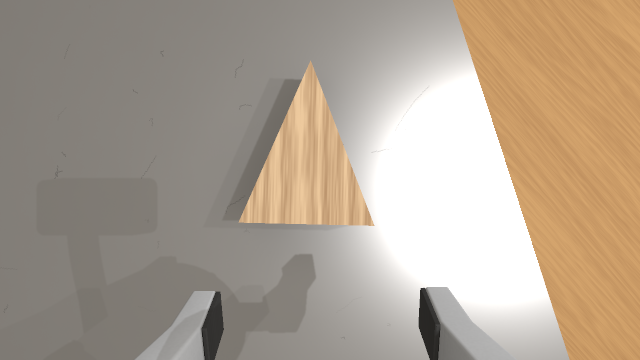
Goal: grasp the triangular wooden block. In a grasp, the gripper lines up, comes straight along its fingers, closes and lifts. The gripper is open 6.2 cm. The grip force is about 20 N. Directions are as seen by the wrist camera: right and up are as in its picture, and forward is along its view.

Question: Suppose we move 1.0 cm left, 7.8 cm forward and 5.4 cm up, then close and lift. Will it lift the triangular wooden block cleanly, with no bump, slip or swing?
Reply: Yes
